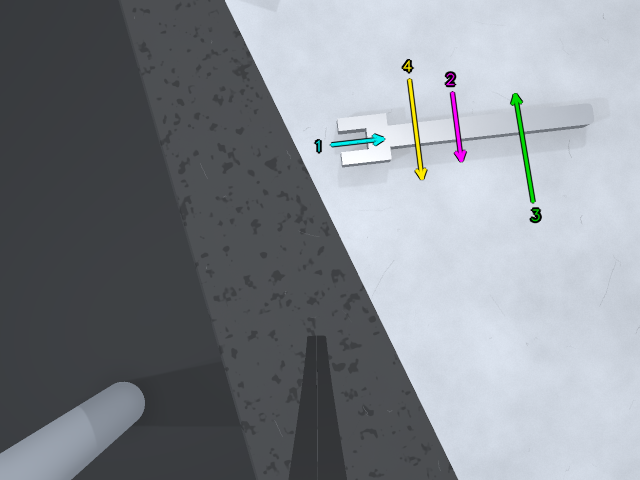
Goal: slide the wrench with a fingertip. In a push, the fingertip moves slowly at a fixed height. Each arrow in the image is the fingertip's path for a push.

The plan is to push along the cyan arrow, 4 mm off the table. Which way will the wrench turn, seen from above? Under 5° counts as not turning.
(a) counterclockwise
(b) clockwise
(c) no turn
c
